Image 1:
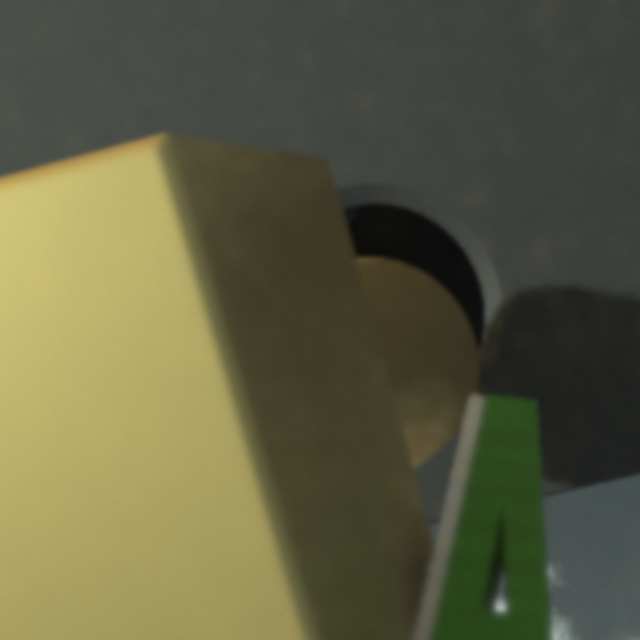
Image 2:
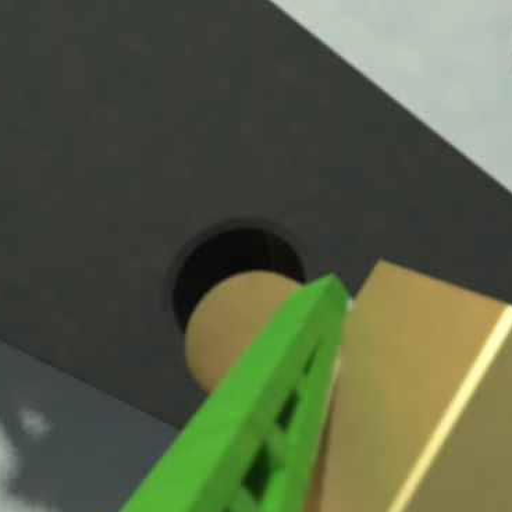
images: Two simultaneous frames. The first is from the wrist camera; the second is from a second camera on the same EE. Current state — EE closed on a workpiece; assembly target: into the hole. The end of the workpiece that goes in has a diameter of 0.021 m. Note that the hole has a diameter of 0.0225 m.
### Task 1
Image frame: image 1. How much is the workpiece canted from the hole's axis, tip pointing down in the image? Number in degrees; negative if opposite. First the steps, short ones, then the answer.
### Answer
Tip at [380, 364]
50 mm back along its center line: [205, 432]
If it were straight, that would be at [228, 490]
The difference has a component of 57.6 px up in the image
At about 14.2 px/mm, that's 57.6 / 14.2 = 4.1 mm
Its tail end leans asin(4.1 / 50) = 5° that way, so its tip points down in the image
So: 5
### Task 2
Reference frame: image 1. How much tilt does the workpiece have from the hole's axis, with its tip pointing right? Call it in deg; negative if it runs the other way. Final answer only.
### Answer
2
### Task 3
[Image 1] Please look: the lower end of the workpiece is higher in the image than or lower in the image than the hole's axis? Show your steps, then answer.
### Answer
Tip at [380, 364], hole at [380, 312]
Gap along the axis ≈ 9.9 mm
Pushed straight in, it lands at [399, 347]
Its miss has a component of 35.4 px down in the image
Scale that way ≈ 9.4 px/mm
Offset = 35.4 / 9.4 = 3.8 mm
So: lower
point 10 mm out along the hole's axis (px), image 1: [359, 326]
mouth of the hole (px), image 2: [243, 294]
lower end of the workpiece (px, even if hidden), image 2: [249, 335]
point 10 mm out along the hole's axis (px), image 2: [260, 311]
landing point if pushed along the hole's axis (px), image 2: [233, 318]
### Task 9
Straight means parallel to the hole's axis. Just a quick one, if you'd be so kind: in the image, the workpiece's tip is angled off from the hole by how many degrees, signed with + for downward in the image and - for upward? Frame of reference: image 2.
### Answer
+4°
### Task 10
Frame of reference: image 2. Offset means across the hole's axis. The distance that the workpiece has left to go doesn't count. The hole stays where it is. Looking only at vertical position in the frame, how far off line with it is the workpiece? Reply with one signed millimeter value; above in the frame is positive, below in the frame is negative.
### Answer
-3.8 mm
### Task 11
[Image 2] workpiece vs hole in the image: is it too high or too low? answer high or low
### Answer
low
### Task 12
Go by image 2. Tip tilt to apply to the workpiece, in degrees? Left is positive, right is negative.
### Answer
-3°
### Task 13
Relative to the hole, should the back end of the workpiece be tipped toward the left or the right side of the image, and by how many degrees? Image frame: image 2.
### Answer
Toward the left side, 3 degrees
